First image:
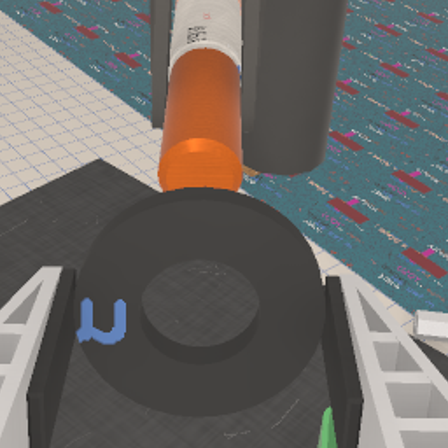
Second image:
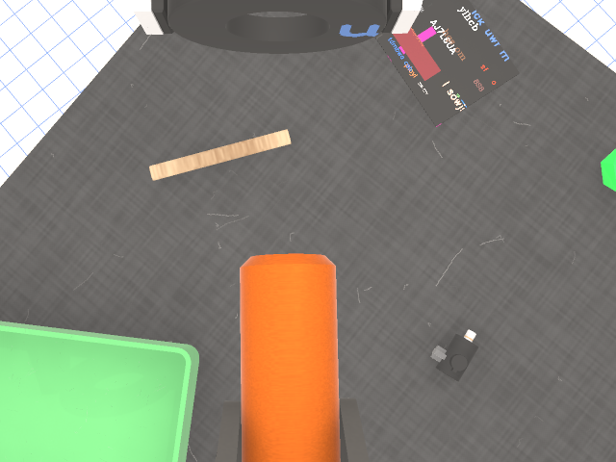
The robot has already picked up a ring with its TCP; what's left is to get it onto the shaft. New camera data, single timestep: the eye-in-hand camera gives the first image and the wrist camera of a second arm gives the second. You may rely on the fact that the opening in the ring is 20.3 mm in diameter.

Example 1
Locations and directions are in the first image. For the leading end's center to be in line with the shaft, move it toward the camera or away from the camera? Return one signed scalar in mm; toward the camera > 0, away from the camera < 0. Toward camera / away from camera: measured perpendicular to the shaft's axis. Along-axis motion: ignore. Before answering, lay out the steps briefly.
The first image: leading end at (201, 296), shaft at (200, 179)
The second image: leading end at (277, 27), shaft at (287, 256)
Let g be the gap along the axis, d the offset away from the first image's camera, and s the offset to the right in the first image
s ≈ 1.2 mm
In the first image it looks 19.8 mm out along the axis: 0.55 g + 0.84 d = 19.8
In the second image it looks 44.4 mm out along the axis: 1.0 g - 0.07 d = 44.4
Solving: g = 44.0 mm, d = -5.3 mm
Final answer: -5.3
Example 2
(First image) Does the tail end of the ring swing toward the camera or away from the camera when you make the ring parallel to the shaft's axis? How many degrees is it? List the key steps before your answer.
Leading end at (201, 296)
10 mm back along its center line: (199, 331)
If it were straight, that would be at (199, 338)
The difference has a component of 6.1 px toward the camera
At about 4.77 px/mm, that's 6.1 / 4.77 = 1.3 mm
Its tail end leans asin(1.3 / 10) = 7° that way, so its leading end points away from the camera
Final answer: Away, 7°
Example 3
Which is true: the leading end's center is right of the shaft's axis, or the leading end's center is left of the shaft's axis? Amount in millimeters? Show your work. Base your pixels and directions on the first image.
Leading end at (201, 296), shaft at (200, 179)
Gap along the axis ≈ 44.1 mm
Pushed straight on, it lands at (206, 159)
Its miss has a component of 5.5 px right
Scale that way ≈ 4.62 px/mm
Offset = 5.5 / 4.62 = 1.2 mm
Final answer: Right, 1.2 mm
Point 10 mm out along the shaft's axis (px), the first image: (198, 206)
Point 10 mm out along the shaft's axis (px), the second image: (286, 206)
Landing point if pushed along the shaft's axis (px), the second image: (281, 254)
